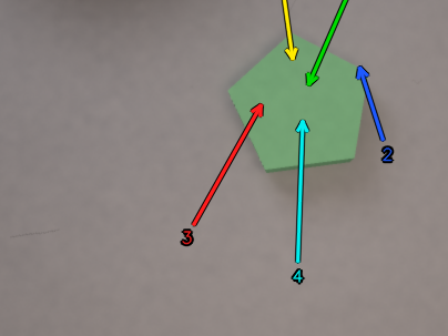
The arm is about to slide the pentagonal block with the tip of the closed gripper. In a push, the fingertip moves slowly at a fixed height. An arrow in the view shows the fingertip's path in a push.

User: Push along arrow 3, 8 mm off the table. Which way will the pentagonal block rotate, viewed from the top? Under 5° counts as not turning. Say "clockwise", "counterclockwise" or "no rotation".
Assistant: clockwise
